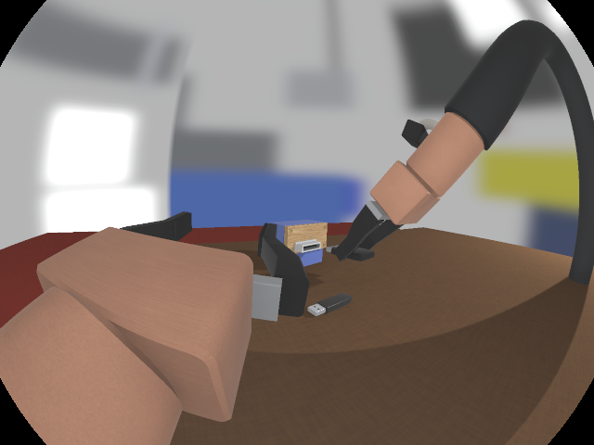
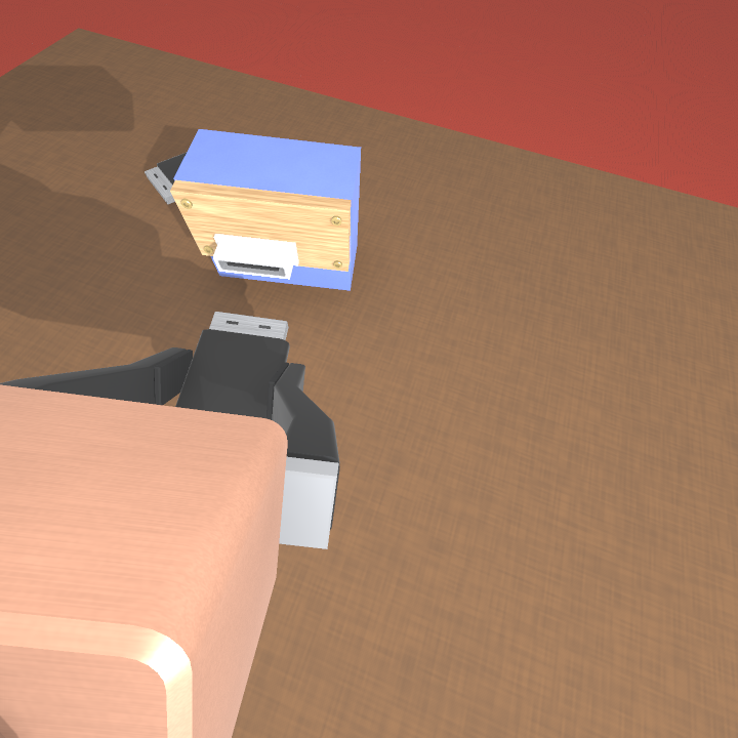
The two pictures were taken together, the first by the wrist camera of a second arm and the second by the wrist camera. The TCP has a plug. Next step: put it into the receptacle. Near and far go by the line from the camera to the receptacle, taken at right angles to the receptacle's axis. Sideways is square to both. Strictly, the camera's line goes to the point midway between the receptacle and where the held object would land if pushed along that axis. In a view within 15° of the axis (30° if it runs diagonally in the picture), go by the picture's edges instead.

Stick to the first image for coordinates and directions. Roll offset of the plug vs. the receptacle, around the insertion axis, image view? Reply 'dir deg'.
cw 2

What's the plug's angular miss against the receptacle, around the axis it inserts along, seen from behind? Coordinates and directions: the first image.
2 degrees clockwise

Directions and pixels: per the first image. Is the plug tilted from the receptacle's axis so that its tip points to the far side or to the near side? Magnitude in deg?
0°

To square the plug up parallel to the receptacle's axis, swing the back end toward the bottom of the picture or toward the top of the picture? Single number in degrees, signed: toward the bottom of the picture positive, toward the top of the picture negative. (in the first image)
0

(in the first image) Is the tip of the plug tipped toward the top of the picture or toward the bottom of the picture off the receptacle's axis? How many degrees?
0°

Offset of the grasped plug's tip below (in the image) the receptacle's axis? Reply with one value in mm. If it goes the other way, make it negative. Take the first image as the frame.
-6.9

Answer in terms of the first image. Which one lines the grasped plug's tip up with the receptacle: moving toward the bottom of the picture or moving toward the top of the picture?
down

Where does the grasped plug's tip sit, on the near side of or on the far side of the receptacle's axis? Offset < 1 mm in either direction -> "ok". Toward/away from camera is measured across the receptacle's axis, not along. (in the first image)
far side

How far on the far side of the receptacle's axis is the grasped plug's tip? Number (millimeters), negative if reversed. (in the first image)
7.0
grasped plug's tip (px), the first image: [333, 247]
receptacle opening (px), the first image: [311, 247]
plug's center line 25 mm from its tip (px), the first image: [349, 251]
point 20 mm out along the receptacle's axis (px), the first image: [322, 250]
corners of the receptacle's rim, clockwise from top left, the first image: [303, 246], [319, 243], [319, 247], [303, 251]
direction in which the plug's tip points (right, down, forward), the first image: [-0.66, -0.12, 0.74]
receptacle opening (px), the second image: [252, 268]
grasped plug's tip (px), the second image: [252, 319]
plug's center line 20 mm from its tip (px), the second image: [241, 358]
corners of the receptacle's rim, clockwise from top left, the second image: [218, 260], [283, 268], [285, 276], [222, 269]
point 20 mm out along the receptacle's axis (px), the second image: [242, 301]
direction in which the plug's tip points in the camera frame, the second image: [0.10, -0.89, 0.44]
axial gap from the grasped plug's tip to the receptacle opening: 32.0 mm
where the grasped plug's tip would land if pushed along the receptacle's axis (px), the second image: [268, 264]
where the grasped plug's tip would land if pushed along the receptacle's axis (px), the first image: [316, 243]
